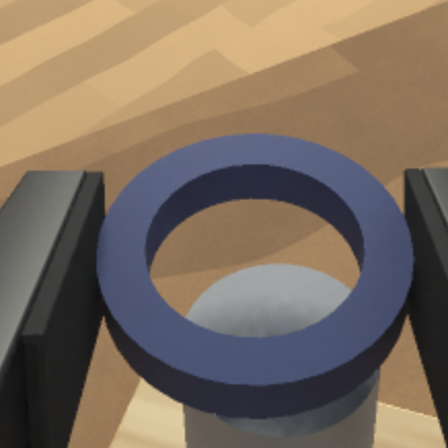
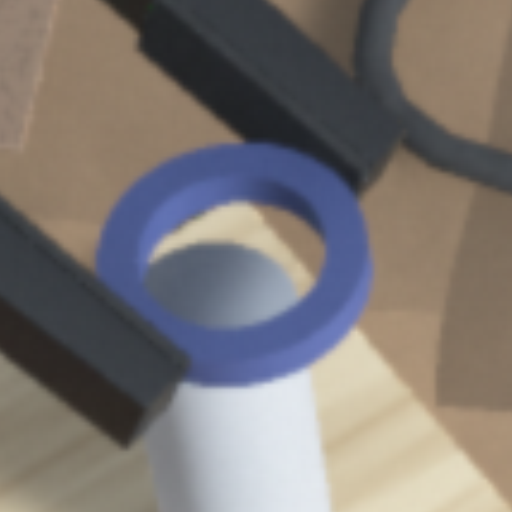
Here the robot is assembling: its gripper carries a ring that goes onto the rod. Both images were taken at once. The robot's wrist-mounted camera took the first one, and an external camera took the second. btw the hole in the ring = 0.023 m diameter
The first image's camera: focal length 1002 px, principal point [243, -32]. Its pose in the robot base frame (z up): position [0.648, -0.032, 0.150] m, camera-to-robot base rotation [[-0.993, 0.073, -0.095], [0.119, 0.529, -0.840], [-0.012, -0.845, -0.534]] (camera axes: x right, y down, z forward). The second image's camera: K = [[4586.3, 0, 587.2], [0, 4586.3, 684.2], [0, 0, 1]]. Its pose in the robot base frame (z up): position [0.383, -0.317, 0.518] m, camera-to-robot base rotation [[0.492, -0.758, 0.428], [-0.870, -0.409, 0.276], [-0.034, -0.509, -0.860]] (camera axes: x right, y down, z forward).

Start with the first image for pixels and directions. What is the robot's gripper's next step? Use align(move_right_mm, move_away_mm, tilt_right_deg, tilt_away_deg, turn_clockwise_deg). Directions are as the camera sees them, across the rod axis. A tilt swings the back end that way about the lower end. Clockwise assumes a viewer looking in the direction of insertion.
align(2.8, -3.0, 0, 2, 0)
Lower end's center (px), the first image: [254, 278]
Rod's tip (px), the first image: [280, 343]
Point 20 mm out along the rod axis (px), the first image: [281, 211]
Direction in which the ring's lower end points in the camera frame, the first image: [0.01, 0.83, 0.56]
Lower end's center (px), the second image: [237, 278]
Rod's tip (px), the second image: [209, 313]
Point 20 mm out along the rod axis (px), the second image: [192, 217]
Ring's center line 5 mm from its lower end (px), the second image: [232, 254]
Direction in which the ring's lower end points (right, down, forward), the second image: [0.06, 0.52, 0.85]
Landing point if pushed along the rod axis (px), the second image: [243, 310]
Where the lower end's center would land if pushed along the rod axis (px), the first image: [255, 319]
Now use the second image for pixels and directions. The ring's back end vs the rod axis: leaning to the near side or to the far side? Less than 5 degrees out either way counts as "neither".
neither
